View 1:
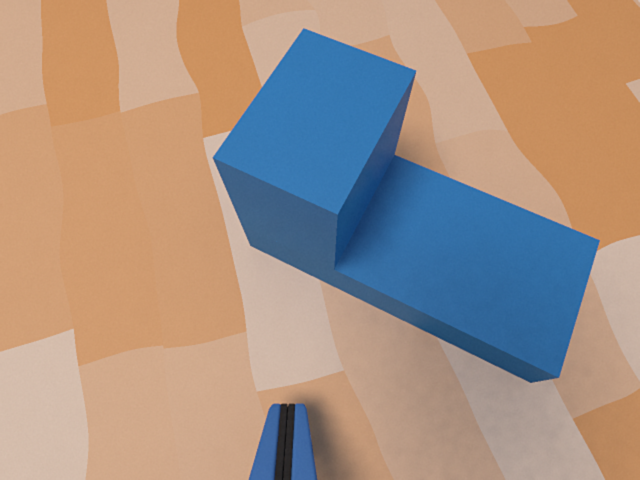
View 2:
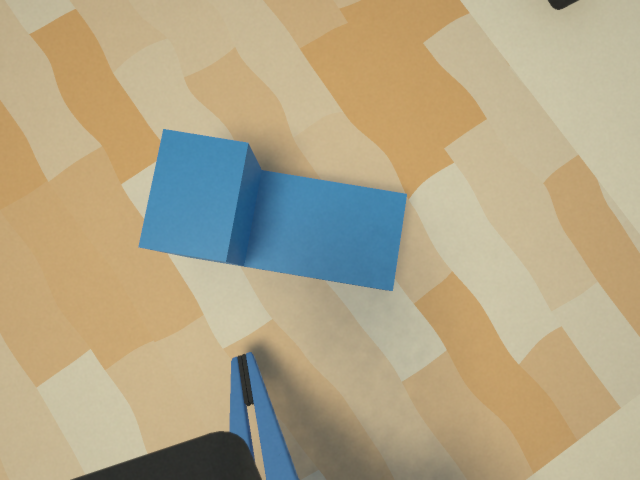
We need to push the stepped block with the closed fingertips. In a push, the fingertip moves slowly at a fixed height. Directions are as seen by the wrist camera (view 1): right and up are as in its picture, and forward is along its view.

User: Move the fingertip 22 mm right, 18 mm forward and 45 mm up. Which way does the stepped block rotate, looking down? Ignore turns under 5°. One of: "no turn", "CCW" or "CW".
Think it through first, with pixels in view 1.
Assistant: The push goes from (288, 407) to (361, 243).
In view 1, it goes mostly up.
The center of mass is at (378, 210). Projected to the push's height, it's at (376, 220).
The push's line passes through the center of mass.
Pushing up, through the center of mass, slides it with almost no turn.
Answer: no turn
